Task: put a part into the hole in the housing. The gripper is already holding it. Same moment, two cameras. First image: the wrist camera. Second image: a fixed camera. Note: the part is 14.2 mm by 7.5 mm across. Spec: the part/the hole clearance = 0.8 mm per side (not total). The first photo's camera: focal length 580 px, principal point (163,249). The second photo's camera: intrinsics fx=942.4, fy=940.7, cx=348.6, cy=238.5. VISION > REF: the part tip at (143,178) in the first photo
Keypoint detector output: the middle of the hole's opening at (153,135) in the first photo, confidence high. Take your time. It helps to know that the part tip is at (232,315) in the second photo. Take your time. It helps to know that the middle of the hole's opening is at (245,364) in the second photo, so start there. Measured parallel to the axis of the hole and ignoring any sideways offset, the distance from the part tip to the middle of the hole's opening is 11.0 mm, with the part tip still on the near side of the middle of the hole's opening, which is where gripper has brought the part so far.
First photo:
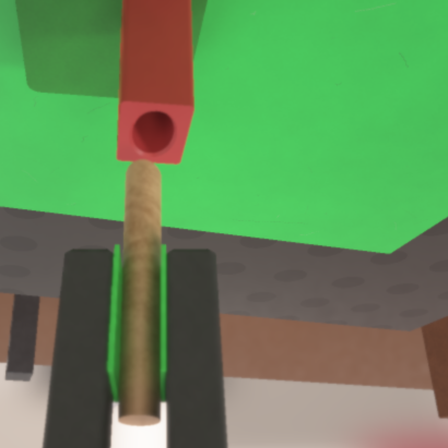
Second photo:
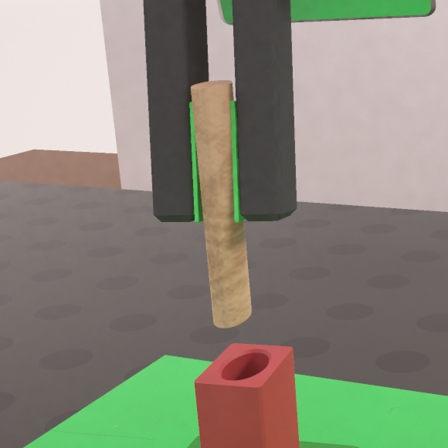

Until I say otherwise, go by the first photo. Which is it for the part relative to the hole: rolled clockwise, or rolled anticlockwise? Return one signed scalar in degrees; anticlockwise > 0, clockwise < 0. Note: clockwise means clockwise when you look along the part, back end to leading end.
7
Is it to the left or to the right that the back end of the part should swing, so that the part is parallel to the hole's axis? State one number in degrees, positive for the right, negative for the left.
0
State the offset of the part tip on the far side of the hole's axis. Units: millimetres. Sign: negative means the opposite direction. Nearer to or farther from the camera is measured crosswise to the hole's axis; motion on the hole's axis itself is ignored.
-0.2
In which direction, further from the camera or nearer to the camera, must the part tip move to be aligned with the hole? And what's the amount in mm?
Further, 0.2 mm
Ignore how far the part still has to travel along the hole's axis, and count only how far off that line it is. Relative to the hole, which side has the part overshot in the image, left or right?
Left
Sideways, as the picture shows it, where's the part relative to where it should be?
Too far left
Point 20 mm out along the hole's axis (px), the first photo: (152,216)
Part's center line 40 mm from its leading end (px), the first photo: (140,368)
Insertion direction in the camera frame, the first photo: [0.00, -0.91, 0.41]
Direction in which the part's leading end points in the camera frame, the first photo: [0.00, -0.91, 0.41]
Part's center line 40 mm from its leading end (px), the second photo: (215,130)
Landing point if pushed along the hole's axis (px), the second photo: (236,363)
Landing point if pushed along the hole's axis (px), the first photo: (144,134)
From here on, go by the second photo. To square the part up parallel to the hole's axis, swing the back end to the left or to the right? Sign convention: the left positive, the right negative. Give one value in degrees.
0
